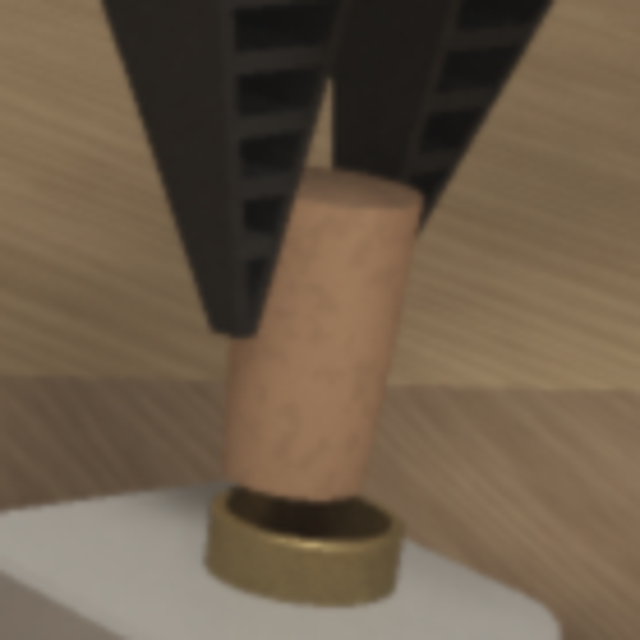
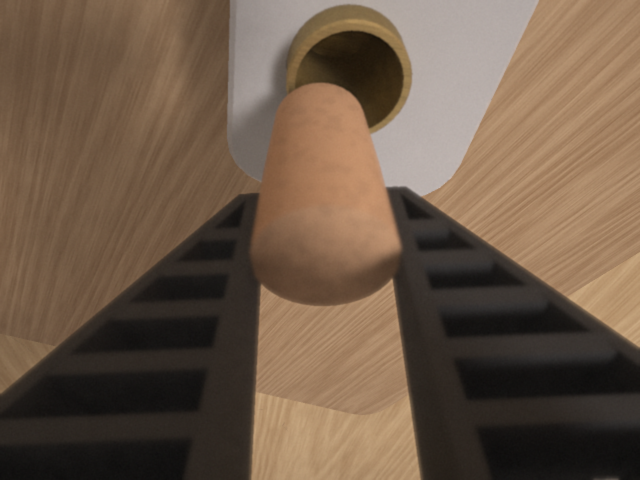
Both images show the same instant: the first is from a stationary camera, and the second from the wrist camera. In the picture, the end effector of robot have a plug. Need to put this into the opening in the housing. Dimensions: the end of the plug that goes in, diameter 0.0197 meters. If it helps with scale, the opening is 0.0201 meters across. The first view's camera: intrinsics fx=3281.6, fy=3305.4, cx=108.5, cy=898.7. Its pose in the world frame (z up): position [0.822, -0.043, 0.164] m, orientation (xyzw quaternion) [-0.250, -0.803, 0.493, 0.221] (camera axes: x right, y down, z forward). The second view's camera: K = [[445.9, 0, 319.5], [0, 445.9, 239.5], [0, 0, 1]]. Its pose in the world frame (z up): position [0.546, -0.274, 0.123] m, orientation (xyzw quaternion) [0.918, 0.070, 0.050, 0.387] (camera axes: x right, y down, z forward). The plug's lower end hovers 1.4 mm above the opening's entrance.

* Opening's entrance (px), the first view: (308, 512)
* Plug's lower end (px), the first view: (292, 477)
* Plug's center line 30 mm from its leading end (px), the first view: (327, 230)
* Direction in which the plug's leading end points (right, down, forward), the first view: [-0.12, 0.91, 0.41]
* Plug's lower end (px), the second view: (319, 125)
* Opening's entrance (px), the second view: (349, 86)
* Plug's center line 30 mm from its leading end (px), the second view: (324, 235)
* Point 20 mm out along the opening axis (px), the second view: (360, 148)
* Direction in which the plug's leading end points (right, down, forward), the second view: [-0.02, -0.72, 0.69]
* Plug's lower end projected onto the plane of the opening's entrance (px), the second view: (319, 121)
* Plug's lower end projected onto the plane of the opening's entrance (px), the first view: (290, 488)
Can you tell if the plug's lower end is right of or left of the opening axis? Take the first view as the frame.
Left
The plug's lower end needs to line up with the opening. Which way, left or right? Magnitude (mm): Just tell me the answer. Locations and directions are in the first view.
Right, 2.5 mm
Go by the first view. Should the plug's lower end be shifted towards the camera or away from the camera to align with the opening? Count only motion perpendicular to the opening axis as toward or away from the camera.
Towards
